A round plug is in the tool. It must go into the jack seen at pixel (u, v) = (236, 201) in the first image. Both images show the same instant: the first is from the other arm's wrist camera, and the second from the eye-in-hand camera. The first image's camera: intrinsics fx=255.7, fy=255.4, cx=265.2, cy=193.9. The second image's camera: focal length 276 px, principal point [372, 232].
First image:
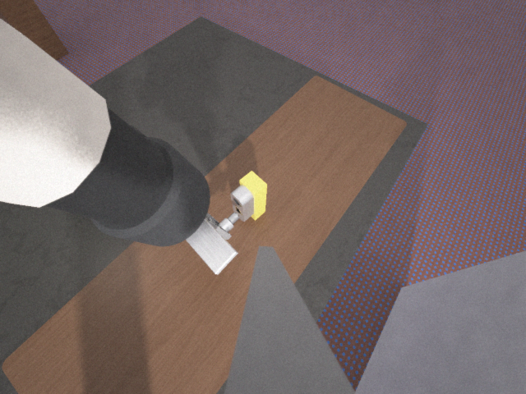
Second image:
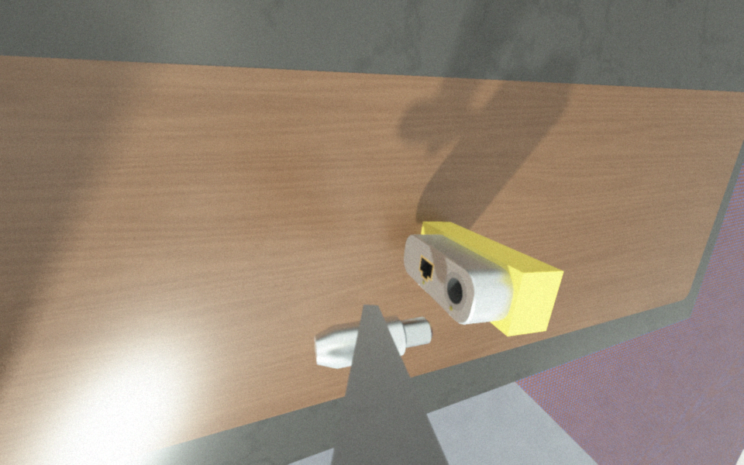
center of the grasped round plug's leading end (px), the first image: [237, 214]
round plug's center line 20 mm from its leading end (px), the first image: [225, 226]
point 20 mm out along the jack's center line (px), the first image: [224, 211]
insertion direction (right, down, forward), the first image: [0.71, -0.61, 0.35]
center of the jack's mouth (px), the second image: [454, 290]
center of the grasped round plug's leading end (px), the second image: [428, 329]
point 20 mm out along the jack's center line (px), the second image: [412, 293]
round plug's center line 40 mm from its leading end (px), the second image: [334, 346]
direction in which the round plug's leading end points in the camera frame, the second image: [0.95, -0.06, 0.29]
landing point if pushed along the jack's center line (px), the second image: [452, 326]
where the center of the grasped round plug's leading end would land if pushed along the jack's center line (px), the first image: [244, 208]
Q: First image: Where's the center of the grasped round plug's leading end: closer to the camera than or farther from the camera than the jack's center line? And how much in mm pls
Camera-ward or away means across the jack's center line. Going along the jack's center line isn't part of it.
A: closer, 9 mm
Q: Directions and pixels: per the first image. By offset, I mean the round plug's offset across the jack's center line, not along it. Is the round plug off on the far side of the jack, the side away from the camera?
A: No
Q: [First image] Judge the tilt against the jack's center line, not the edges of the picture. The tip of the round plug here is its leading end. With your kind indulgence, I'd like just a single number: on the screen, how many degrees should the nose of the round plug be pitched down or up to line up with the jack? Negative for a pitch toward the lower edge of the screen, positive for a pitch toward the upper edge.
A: -3.7°
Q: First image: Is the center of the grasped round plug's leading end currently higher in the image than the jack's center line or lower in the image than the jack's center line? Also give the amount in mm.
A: lower, 13 mm
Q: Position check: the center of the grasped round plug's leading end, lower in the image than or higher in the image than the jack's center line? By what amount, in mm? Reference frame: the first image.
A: lower, 13 mm
